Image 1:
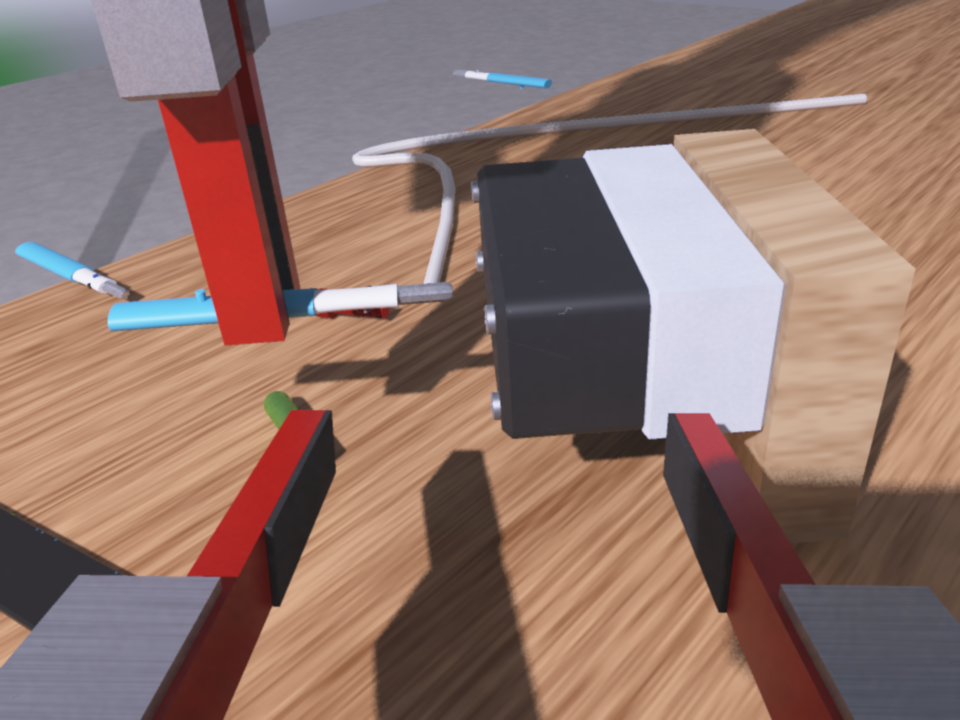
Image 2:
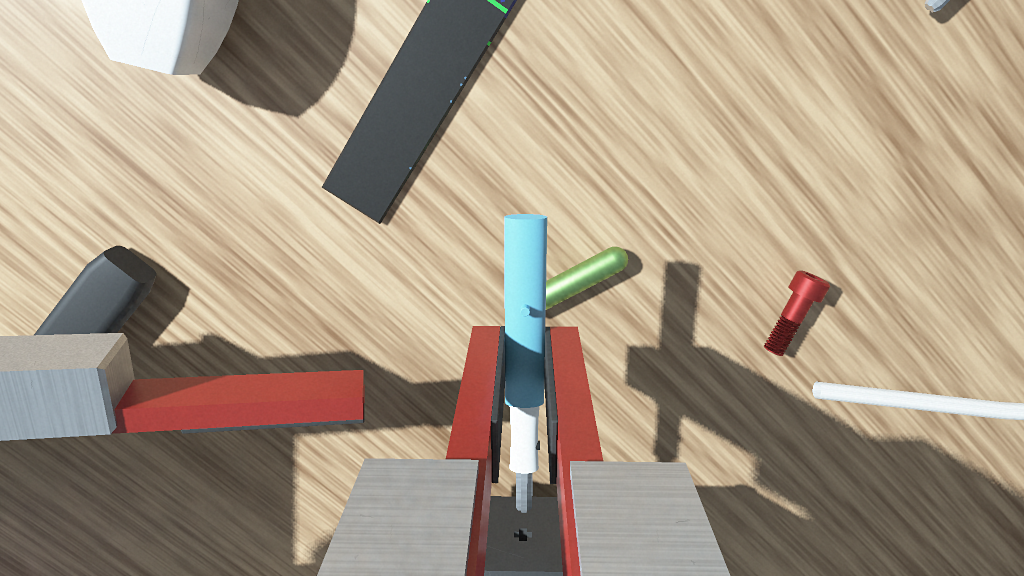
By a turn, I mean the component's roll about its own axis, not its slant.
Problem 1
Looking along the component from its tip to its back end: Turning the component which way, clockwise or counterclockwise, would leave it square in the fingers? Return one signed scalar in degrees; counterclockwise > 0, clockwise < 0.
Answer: 0.0
